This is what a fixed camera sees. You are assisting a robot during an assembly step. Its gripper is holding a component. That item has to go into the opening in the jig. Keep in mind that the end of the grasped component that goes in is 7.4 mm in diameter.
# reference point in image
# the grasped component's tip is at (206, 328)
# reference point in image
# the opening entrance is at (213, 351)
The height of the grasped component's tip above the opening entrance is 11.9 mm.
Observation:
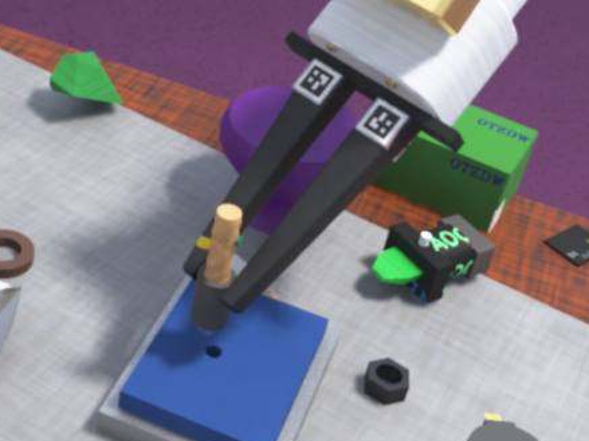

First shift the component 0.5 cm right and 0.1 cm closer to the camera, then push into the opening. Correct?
Yes. It's already straight, so go ahead.
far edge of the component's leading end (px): (207, 323)
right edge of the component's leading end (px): (214, 330)
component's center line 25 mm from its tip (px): (214, 287)
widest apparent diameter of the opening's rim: 17 px
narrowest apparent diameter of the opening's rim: 12 px
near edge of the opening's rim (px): (212, 356)
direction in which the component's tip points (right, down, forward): [-0.12, 0.82, 0.55]
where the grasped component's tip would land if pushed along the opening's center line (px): (202, 347)
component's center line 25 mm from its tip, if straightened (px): (214, 287)
